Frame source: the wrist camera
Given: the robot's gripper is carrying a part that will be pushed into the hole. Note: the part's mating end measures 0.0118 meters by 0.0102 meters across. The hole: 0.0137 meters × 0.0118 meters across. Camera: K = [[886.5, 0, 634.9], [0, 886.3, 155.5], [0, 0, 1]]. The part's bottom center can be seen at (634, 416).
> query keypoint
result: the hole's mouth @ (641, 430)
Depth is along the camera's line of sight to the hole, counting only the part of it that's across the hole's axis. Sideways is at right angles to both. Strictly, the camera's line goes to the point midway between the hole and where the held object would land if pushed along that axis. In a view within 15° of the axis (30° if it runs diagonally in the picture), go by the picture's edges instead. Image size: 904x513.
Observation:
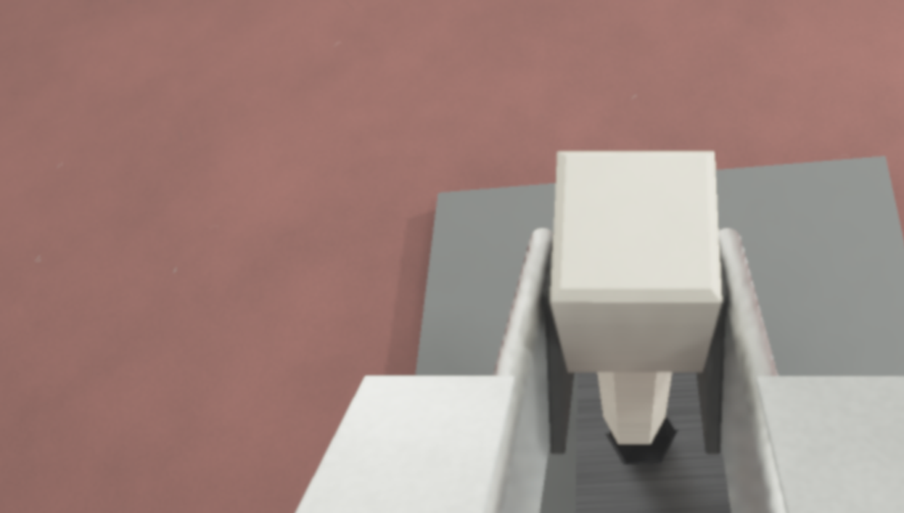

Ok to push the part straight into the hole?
Not yet. Swing the part's tail end 4 degrees left and 8 degrees to the far side, pivoting on its bottom. Move the part 0.7 mm to the far side. Then slide it straight in.
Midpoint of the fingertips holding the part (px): (635, 300)
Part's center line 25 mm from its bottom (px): (634, 384)
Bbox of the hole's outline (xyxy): [610, 401, 673, 461]
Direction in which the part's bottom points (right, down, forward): [0.00, 0.47, 0.88]
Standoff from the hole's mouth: 11.6 mm
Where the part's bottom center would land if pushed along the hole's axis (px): (641, 434)
